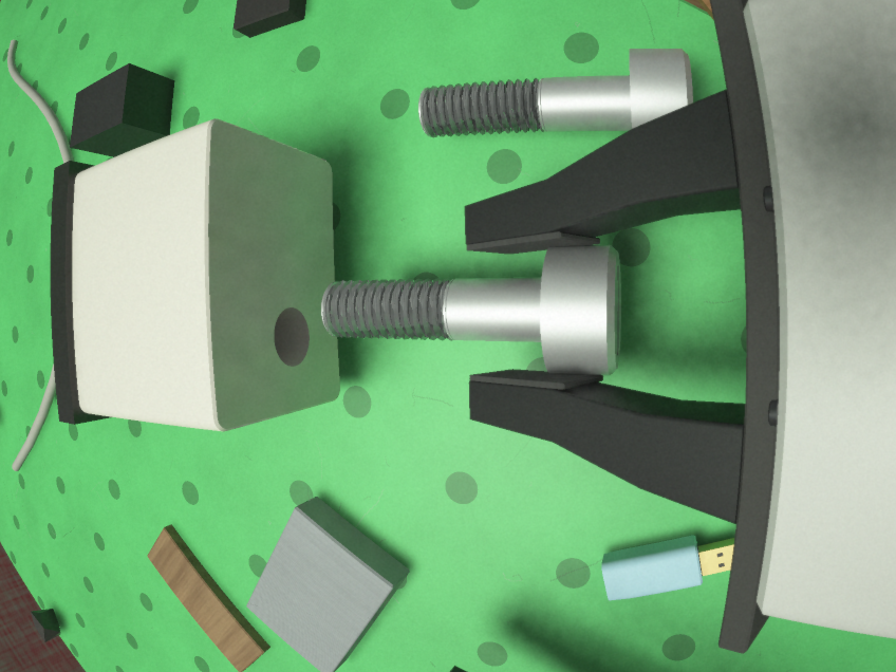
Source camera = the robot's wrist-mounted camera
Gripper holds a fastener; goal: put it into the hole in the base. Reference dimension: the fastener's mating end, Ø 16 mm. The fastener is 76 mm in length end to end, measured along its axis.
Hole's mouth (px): [292, 336]
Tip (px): [335, 309]
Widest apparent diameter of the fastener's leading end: 52 px
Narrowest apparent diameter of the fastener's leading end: 28 px
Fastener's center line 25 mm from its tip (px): [417, 309]
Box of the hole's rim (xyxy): [273, 307, 309, 366]
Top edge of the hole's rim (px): [291, 307]
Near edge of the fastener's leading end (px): [321, 309]
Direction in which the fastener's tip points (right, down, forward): [-0.94, -0.01, 0.35]
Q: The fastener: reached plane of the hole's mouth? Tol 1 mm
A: No
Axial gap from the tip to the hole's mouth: 13 mm
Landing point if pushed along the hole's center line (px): [297, 311]
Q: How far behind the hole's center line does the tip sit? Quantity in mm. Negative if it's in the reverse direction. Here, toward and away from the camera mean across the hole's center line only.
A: 3
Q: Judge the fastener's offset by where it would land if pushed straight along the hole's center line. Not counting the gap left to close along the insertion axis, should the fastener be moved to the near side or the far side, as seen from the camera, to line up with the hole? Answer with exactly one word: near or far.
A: near
